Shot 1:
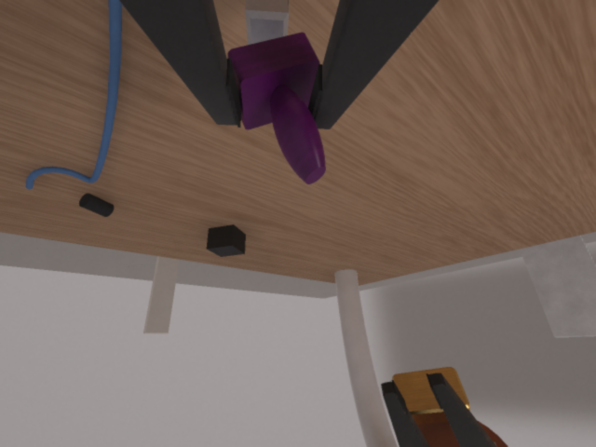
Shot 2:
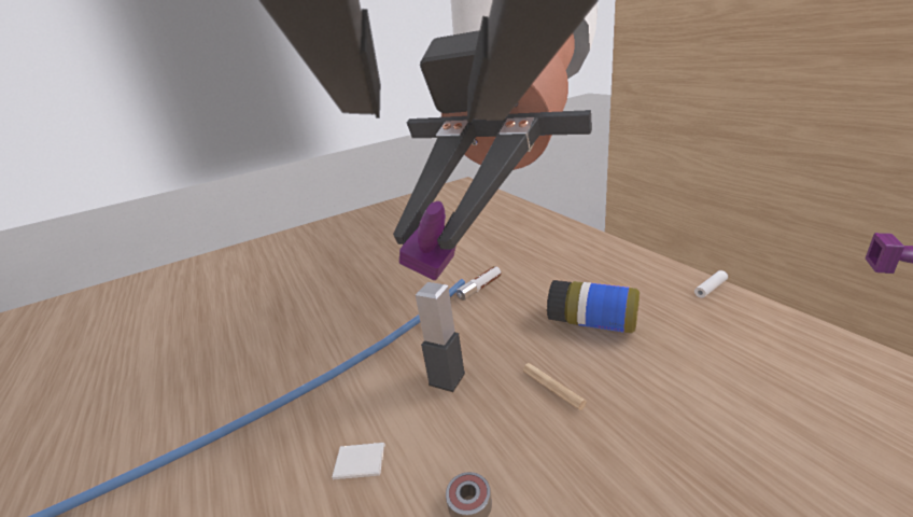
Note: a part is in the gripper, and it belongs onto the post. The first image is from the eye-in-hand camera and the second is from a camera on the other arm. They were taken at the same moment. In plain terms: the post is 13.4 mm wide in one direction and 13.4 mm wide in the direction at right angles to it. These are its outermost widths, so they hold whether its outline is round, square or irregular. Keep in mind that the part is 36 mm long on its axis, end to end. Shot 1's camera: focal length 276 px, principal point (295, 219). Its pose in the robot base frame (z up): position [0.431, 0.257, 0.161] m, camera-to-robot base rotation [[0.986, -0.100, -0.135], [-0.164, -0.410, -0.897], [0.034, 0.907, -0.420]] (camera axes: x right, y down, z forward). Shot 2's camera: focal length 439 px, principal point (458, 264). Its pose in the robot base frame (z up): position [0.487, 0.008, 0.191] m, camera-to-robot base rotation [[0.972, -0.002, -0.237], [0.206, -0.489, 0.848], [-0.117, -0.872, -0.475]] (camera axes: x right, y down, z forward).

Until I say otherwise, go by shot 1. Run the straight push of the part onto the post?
Not yet. Tilt the part's rear end 23° left and 11° toward the camera, pivoting on its leading end. Then guide it straight on.
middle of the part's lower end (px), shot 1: (266, 72)
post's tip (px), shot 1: (267, 36)
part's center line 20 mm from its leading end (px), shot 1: (292, 127)
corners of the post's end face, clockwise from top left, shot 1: (250, 18), (283, 20), (282, 52), (252, 51)
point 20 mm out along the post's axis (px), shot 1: (266, 78)
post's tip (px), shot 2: (431, 288)
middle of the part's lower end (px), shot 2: (426, 259)
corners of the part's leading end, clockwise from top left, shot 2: (419, 238), (455, 255), (435, 282), (397, 263)
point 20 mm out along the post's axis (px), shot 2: (425, 255)
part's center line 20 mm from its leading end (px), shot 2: (431, 232)
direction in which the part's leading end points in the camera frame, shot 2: [-0.15, 0.66, 0.73]
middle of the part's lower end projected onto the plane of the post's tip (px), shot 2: (431, 287)
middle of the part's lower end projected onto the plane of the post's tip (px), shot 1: (267, 35)
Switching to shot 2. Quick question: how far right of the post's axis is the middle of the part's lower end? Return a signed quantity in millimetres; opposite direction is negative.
+0.3
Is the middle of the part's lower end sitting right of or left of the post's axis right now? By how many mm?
0.3 mm right
